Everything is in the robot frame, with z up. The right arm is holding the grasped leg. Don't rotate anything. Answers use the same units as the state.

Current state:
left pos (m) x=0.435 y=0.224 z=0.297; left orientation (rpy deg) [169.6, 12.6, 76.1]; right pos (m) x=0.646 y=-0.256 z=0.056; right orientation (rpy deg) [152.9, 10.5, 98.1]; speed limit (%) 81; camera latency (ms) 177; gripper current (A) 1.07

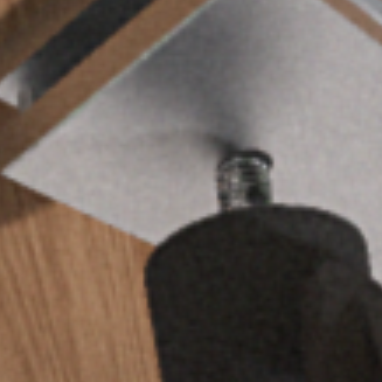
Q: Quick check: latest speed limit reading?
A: 81%
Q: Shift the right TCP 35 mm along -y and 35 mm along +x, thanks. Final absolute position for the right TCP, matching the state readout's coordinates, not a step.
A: x=0.681 y=-0.291 z=0.056
